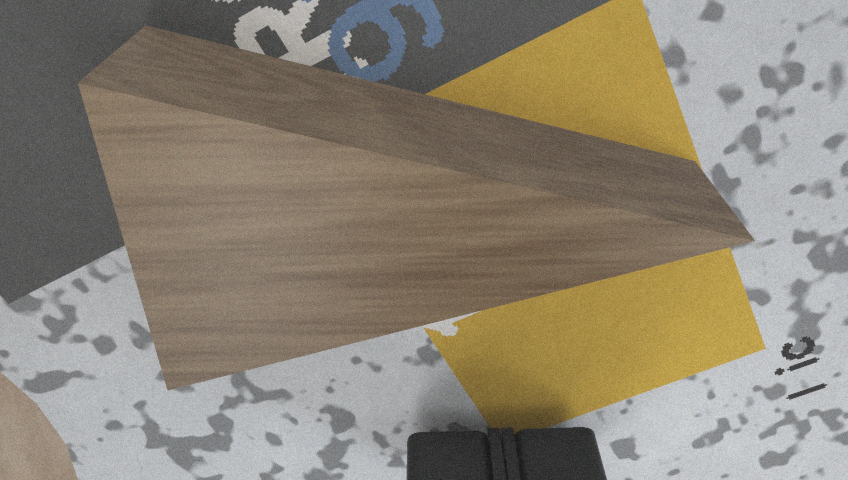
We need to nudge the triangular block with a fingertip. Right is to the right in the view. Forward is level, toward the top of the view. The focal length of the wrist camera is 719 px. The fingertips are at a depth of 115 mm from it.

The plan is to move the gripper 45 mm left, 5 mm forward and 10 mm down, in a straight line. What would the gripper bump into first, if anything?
The table

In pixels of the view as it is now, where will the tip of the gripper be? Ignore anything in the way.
(226, 386)
